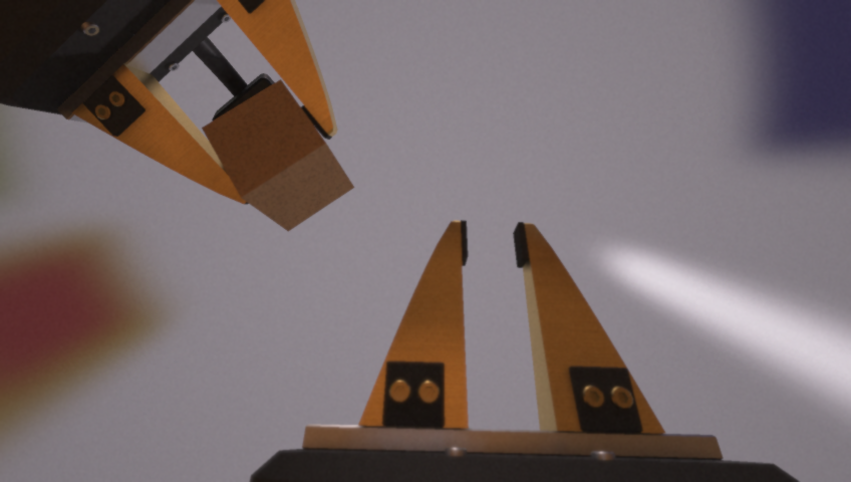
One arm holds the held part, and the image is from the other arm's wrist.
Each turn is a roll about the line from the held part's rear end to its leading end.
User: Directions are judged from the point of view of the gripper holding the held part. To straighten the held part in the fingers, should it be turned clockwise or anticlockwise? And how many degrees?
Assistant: 12 degrees clockwise
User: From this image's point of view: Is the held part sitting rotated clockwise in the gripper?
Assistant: yes
